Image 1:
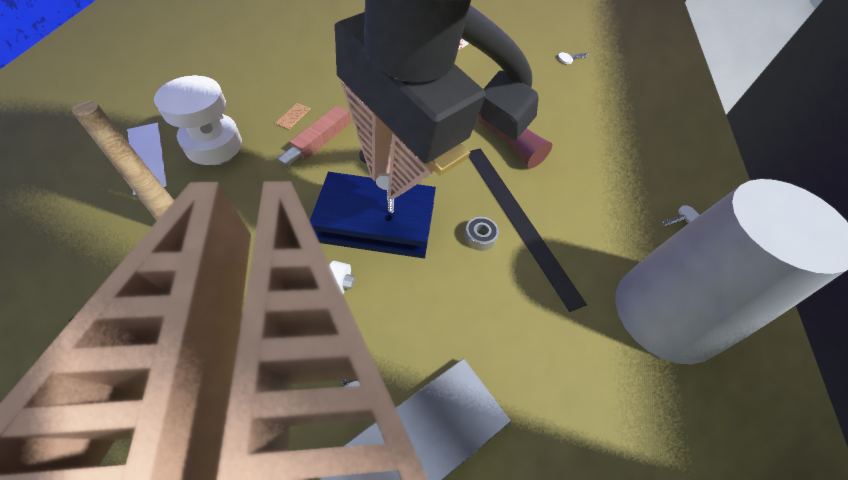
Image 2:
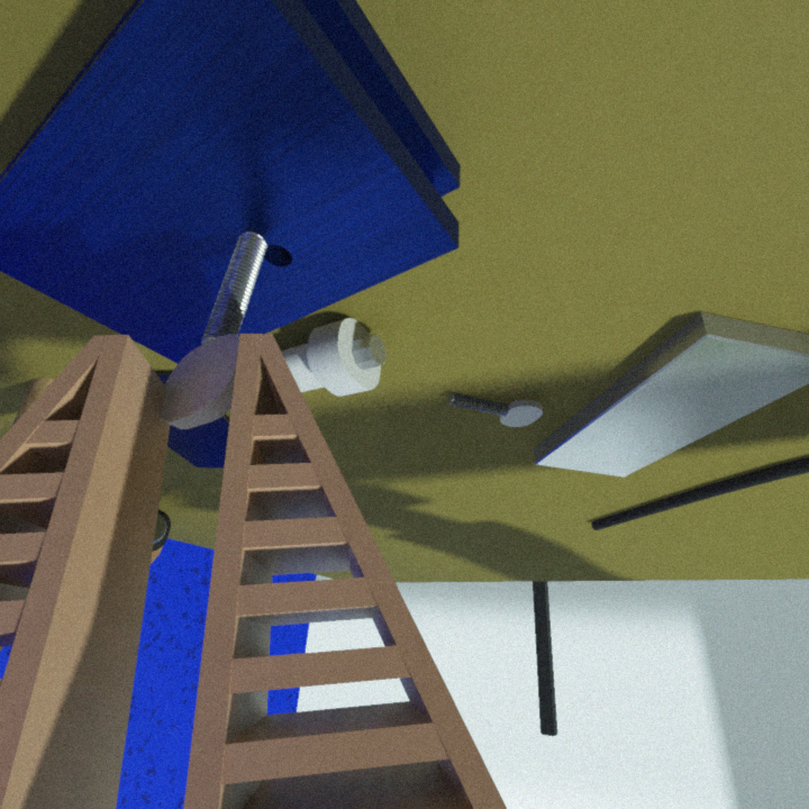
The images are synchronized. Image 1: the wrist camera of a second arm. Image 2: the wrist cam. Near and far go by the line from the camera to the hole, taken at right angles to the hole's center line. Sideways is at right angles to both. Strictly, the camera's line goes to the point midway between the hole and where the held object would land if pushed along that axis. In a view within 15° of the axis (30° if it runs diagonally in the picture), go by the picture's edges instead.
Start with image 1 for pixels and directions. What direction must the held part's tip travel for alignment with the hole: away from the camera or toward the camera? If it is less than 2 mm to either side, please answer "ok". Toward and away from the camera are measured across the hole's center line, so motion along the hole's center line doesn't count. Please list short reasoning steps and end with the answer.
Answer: Image 1: leading end at (390, 210), hole at (388, 217)
Image 2: leading end at (253, 241), hole at (277, 256)
Let g be the gap along the axis, d the offset away from image 1's camera, and s the offset to the right in image 1
s ≈ 1.9 mm
In image 1 it looks 5.6 mm out along the axis: 0.6 g + 0.8 d = 5.6
In image 2 it looks -1.1 mm out along the axis: 0.75 g - 0.23 d - 0.62 s = -1.1
Solving: g = 1.8 mm, d = 5.6 mm
Answer: toward
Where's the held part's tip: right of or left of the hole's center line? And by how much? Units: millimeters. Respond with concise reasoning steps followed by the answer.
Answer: Leading end at (390, 210), hole at (388, 217)
Gap along the axis ≈ 1.9 mm
Pushed straight in, it lands at (390, 211)
Its miss has a component of 2.5 px right
Scale that way ≈ 1.35 px/mm
Offset = 2.5 / 1.35 = 1.9 mm
Answer: right, 1.9 mm
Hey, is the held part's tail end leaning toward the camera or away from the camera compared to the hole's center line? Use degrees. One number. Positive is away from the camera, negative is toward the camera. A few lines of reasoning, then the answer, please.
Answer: Leading end at (390, 210)
10 mm back along its center line: (390, 201)
If it were straight, that would be at (390, 201)
The difference has a component of 0.3 px away from the camera
At about 1.07 px/mm, that's 0.3 / 1.07 = 0.3 mm
Its tail end leans asin(0.3 / 10) = 2° that way, so its leading end points toward the camera
Answer: 2
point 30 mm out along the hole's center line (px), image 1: (387, 191)
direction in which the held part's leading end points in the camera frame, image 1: [-0.05, 0.58, 0.81]
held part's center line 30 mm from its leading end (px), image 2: (205, 381)
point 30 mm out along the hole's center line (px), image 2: (242, 390)
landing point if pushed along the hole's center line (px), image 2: (255, 234)
